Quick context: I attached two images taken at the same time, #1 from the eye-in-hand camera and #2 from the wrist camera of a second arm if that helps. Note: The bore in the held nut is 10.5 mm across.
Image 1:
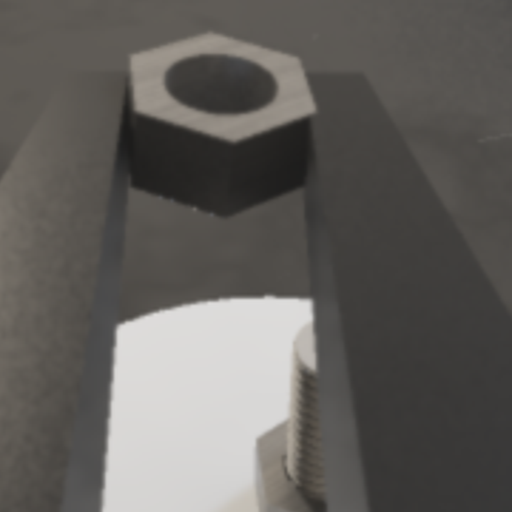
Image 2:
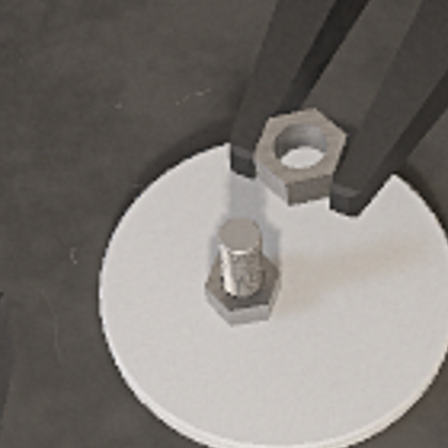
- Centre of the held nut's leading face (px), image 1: [213, 159]
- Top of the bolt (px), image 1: [336, 345]
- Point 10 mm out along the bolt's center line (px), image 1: [342, 280]
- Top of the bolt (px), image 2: [239, 234]
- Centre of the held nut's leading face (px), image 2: [303, 169]
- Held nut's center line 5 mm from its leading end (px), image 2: [301, 155]
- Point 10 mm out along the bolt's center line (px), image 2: [237, 210]
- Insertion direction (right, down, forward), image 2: [0.00, 0.48, 0.88]
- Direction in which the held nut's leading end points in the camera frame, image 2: [0.10, 0.46, 0.88]
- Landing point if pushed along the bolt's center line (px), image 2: [302, 244]
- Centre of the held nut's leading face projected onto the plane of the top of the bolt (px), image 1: [212, 371]
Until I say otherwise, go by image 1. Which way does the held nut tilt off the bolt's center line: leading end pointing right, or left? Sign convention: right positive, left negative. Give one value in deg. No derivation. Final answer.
-4
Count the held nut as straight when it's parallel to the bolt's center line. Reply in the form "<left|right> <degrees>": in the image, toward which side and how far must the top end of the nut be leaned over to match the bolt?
left 4
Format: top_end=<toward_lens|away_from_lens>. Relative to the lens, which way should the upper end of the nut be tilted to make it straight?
top_end=toward_lens
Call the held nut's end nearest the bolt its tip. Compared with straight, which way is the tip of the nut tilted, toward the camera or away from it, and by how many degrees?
Toward the camera, 3°
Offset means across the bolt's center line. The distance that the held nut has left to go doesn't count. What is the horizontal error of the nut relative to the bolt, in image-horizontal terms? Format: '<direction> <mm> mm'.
left 13.5 mm
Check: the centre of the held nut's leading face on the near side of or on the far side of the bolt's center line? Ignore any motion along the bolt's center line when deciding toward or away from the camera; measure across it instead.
Near side
